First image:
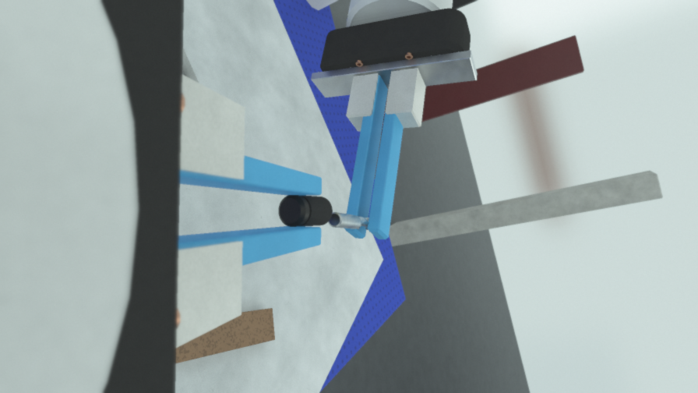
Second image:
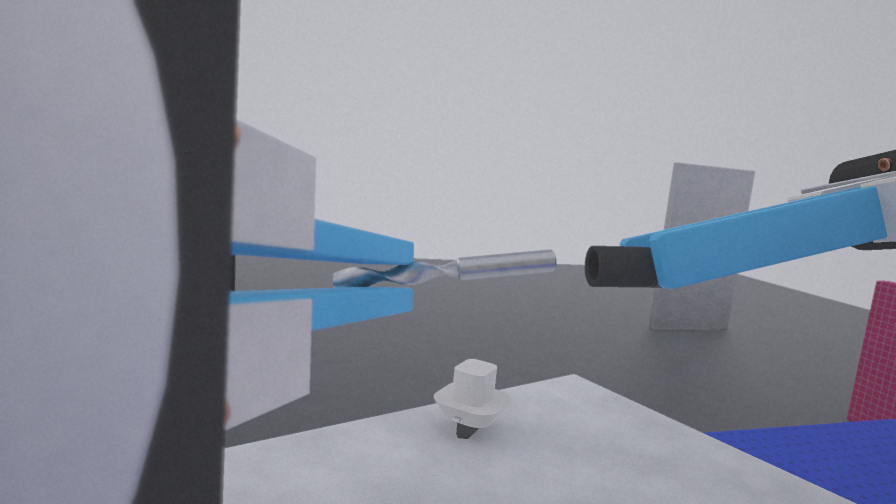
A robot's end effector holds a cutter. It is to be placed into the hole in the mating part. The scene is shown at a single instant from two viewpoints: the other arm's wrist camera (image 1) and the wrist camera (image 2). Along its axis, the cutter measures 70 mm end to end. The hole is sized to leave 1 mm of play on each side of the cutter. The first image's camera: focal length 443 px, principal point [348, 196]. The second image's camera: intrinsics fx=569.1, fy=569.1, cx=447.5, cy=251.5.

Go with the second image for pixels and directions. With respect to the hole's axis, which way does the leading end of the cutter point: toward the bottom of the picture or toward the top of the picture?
up
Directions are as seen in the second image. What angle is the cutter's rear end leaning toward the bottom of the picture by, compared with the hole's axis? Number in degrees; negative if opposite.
6
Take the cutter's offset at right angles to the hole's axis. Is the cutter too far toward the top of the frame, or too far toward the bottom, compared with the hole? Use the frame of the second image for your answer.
Too far toward the top
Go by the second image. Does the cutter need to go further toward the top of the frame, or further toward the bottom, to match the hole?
Further toward the bottom
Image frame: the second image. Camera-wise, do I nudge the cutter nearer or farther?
nearer
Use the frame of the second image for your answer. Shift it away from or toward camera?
Toward
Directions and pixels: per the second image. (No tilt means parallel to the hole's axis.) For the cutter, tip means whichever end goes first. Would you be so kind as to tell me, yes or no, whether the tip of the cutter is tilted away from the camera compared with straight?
No
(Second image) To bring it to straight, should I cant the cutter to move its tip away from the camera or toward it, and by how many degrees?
Tip away from the camera, 3°
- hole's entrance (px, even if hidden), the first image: [319, 211]
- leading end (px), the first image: [334, 219]
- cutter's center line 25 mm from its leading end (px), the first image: [351, 221]
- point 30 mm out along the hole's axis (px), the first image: [348, 211]
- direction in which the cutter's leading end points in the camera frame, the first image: [-0.33, -0.09, -0.94]
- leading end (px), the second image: [554, 260]
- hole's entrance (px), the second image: [592, 266]
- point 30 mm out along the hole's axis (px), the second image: [499, 263]
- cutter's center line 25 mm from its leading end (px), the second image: [476, 267]
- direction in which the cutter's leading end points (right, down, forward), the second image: [0.99, -0.09, 0.09]
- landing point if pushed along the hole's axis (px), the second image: [587, 261]
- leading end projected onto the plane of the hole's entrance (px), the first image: [322, 220]
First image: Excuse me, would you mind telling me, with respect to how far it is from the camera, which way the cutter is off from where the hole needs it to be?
Too near the camera
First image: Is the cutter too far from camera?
No
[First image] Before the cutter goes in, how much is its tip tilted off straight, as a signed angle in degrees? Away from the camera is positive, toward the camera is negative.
-6°
